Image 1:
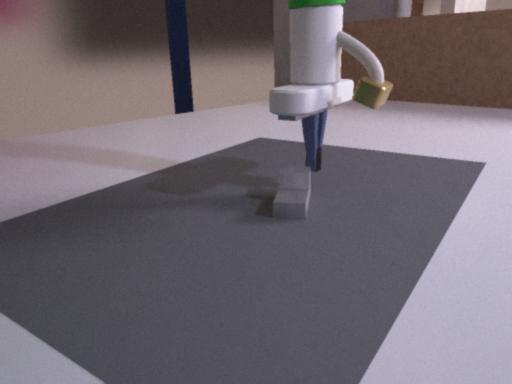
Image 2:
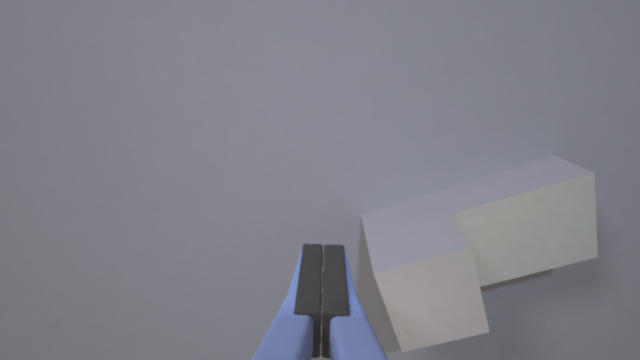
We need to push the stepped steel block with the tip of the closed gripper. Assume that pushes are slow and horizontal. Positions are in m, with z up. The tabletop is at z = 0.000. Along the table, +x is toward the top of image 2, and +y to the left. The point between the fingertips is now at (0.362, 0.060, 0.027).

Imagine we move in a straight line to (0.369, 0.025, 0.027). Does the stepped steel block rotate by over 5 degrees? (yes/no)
yes

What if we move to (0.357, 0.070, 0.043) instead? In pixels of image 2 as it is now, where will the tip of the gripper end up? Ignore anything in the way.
(286, 312)

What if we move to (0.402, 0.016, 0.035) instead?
(512, 146)

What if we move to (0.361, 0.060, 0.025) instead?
(323, 261)

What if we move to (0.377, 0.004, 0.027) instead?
(515, 223)

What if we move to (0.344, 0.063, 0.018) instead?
(317, 287)

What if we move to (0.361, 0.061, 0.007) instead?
(321, 232)
